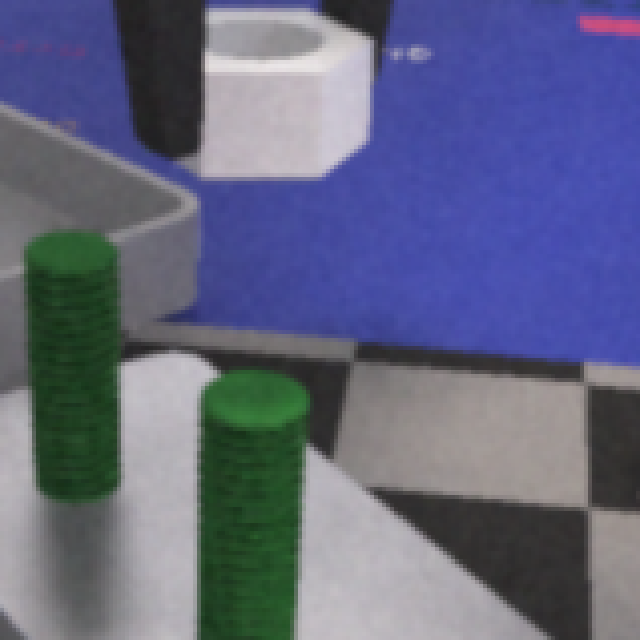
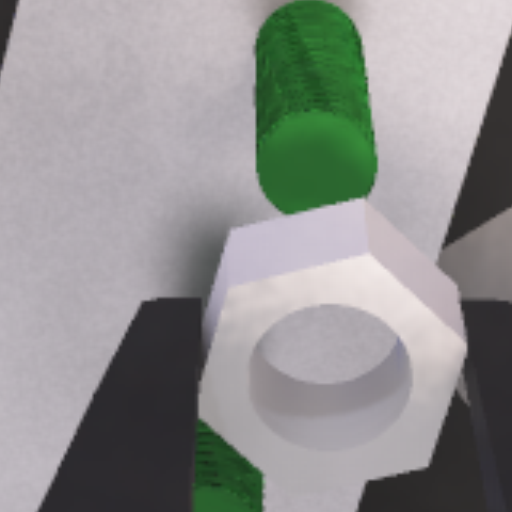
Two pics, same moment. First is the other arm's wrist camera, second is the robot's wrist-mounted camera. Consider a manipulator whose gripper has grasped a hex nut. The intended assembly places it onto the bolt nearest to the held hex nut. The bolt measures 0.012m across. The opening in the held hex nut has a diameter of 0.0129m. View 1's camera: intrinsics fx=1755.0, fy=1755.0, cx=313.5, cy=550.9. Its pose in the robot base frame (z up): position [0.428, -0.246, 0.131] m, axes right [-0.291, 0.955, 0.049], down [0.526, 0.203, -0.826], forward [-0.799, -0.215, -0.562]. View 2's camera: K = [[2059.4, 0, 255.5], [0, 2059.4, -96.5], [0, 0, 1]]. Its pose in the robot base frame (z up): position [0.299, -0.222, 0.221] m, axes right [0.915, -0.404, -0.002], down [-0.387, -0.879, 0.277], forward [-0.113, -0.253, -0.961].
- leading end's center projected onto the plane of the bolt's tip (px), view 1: (247, 391)
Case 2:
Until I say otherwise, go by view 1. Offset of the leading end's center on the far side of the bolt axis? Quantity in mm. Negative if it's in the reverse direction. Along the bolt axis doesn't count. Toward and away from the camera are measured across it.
0.7
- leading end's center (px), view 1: (255, 143)
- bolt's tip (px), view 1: (254, 395)
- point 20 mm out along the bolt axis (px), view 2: (323, 261)
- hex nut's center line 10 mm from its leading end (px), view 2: (329, 377)
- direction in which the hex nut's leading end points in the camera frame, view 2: [0.00, -0.30, 0.95]
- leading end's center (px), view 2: (325, 314)
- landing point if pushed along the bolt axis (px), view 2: (316, 178)
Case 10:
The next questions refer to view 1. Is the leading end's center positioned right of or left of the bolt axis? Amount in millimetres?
left, 0.7 mm
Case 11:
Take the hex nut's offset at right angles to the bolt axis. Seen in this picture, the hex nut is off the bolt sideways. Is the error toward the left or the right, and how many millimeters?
Toward the left, 0.7 mm
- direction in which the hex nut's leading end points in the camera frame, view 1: [-0.03, 0.83, 0.55]
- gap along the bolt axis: 27.8 mm
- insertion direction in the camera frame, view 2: [0.00, -0.28, 0.96]
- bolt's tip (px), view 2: (316, 168)
